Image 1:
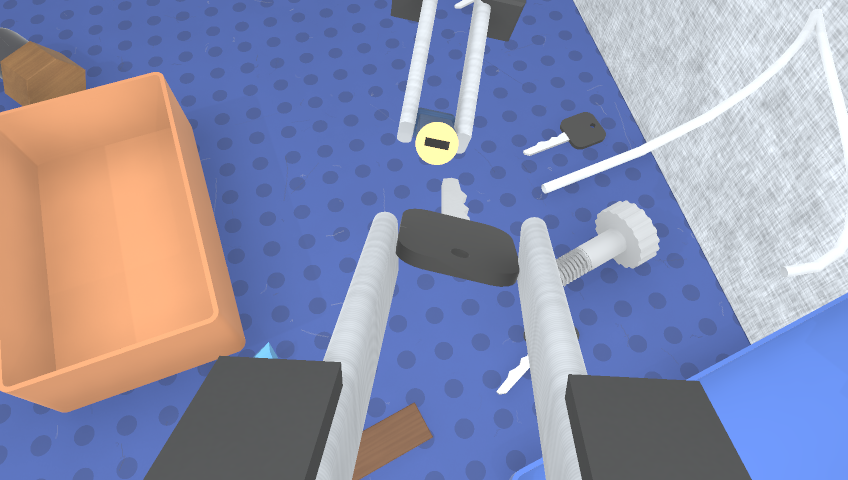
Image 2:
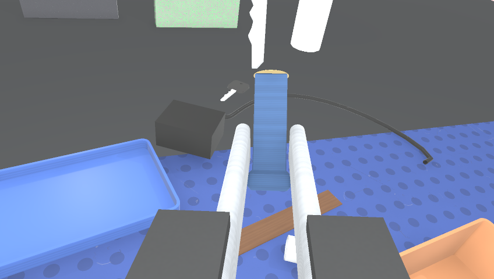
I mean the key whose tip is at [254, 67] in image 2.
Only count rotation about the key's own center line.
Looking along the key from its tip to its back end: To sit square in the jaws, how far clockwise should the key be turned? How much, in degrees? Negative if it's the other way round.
13

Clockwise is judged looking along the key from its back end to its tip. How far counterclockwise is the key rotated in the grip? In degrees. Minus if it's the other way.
-13

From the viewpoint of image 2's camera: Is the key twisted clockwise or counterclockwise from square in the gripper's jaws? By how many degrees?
13° counterclockwise

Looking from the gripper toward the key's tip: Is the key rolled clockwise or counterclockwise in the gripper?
clockwise
